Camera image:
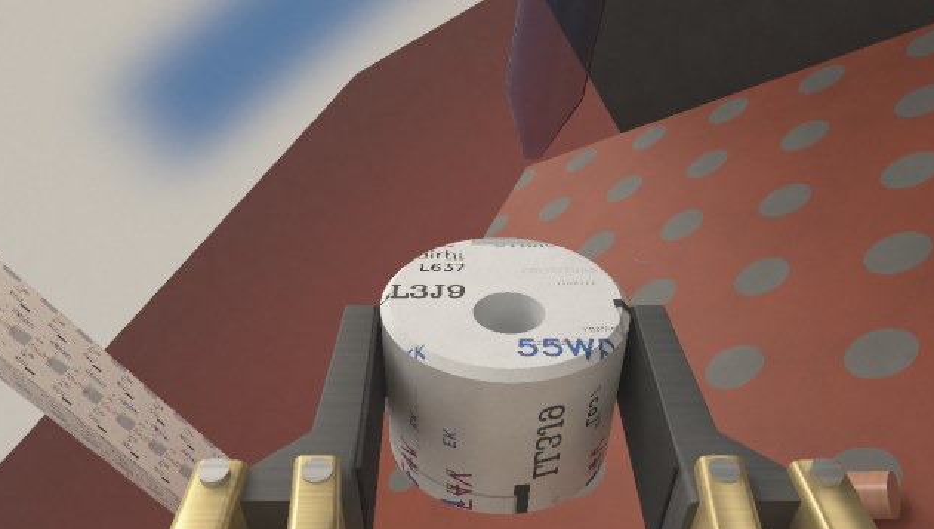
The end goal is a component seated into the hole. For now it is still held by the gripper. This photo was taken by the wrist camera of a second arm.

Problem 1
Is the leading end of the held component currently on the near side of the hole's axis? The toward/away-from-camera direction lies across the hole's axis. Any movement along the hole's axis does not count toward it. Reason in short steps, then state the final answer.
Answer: Leading end at [531, 155], hole at [509, 312]
Gap along the axis ≈ 32.8 mm
Pushed straight in, it lands at [520, 327]
Its miss has a component of 14.9 px to the near side
Scale that way ≈ 3.19 px/mm
Offset = 14.9 / 3.19 = 4.7 mm
So: Yes
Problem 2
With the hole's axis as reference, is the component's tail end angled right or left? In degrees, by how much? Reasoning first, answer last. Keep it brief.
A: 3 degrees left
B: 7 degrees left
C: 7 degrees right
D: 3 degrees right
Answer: Leading end at [531, 155]
20 mm back along its center line: [558, 20]
If it were straight, that would be at [540, 16]
The difference has a component of 17.4 px right
At about 7.37 px/mm, that's 17.4 / 7.37 = 2.4 mm
Its tail end leans asin(2.4 / 20) = 7° that way, so its leading end points left
So: C
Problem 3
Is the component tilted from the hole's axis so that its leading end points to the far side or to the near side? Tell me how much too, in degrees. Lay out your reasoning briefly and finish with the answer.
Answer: Leading end at [531, 155]
20 mm back along its center line: [558, 20]
If it were straight, that would be at [540, 16]
The difference has a component of 2.3 px to the near side
At about 2.0 px/mm, that's 2.3 / 2.0 = 1.2 mm
Its tail end leans asin(1.2 / 20) = 3° that way, so its leading end points to the far side
So: Far side, 3 degrees
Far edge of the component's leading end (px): [532, 150]
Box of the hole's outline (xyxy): [473, 292, 545, 333]
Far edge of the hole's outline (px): [510, 292]
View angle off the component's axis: 63 degrees
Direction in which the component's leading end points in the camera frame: [-0.11, 0.73, 0.67]
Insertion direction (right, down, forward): [0.00, 0.78, 0.62]
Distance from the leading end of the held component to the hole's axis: 5.2 mm
